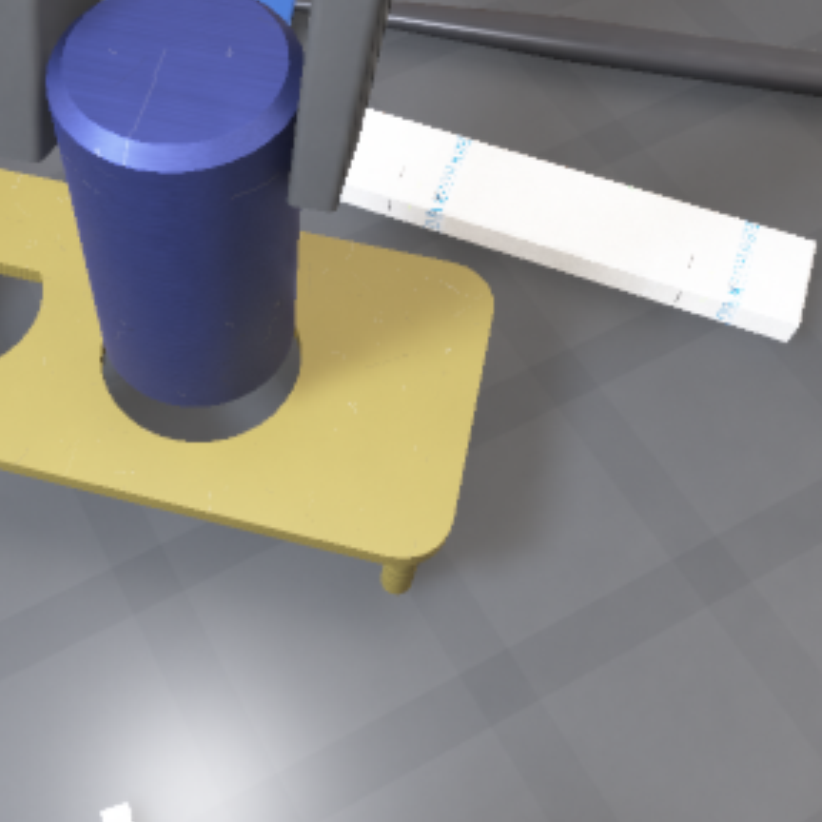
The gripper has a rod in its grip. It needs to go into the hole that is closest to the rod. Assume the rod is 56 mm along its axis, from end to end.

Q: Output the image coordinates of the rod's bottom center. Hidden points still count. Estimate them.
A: (198,329)

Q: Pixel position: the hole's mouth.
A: (201,352)

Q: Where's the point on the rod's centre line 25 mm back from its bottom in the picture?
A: (190,228)

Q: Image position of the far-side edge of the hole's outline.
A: (193,271)

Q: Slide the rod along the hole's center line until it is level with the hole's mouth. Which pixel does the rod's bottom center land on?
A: (200,347)
